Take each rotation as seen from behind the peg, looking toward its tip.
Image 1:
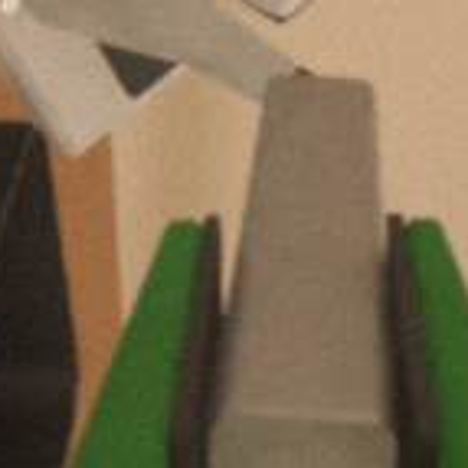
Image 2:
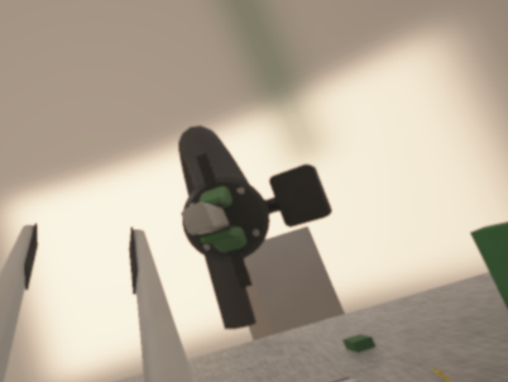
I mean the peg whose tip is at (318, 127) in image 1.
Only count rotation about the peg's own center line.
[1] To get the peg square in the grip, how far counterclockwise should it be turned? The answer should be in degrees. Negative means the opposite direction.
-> +4

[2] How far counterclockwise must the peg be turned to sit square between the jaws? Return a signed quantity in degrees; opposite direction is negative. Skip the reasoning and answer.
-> +4
